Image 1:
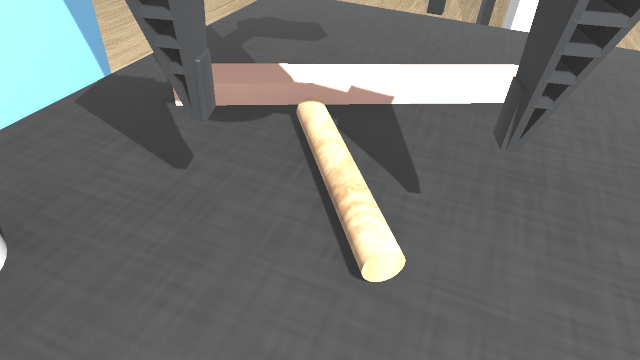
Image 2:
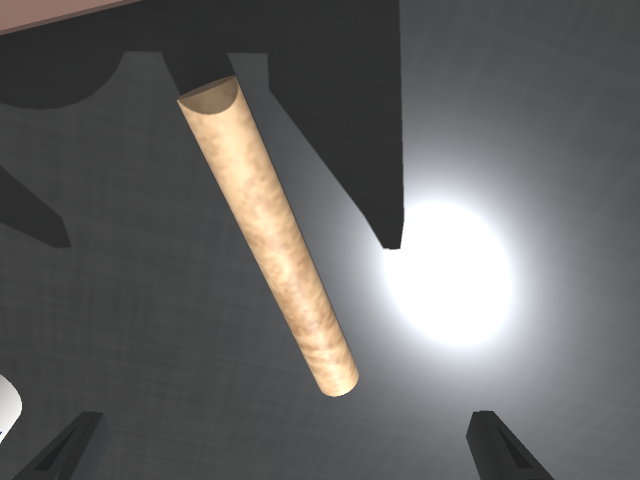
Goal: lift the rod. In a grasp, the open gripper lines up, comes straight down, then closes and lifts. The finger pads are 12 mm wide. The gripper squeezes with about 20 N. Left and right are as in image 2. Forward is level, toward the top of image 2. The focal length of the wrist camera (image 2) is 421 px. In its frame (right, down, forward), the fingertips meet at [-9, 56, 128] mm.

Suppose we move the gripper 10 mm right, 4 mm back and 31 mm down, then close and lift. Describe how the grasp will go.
The fingers miss it, and close on air.
